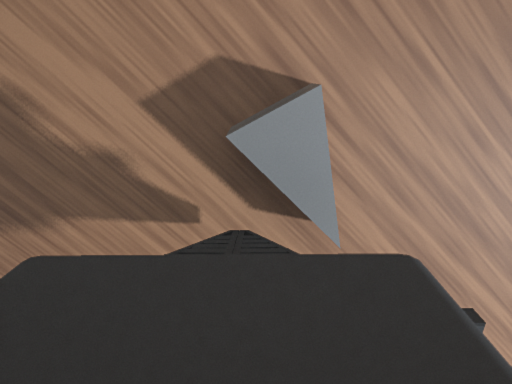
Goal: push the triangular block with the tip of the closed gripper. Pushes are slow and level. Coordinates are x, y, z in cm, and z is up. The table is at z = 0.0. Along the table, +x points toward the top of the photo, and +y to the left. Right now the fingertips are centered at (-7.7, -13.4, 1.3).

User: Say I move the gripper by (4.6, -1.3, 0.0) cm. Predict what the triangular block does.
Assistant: It slides, and turns clockwise by about 35° (seen from above).
